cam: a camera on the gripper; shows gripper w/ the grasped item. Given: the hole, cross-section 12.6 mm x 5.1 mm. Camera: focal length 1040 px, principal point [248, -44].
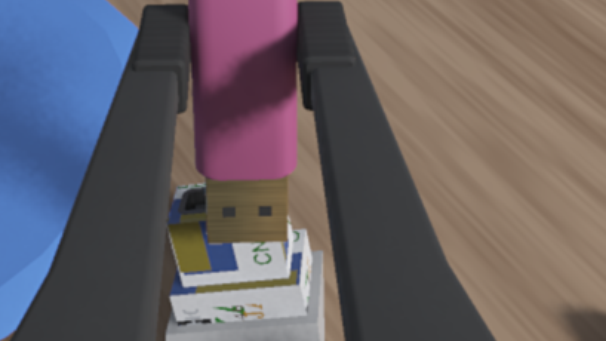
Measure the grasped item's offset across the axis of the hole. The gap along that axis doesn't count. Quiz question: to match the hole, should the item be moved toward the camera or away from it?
Away from it

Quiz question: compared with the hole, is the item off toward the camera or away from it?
Toward it

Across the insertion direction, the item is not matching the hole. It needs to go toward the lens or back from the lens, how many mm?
Back from the lens, 14.3 mm.

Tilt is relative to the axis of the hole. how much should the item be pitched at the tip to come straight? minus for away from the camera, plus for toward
+2°

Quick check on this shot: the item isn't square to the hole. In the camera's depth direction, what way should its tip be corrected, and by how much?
Toward the camera, 2°

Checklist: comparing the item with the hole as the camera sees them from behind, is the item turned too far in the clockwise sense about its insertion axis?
No

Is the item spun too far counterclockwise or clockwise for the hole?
Counterclockwise

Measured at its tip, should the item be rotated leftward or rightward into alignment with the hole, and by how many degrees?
Rightward, 10°

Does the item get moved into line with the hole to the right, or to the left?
left

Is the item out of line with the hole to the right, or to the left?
right

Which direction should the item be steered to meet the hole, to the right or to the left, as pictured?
It should be steered to the left.
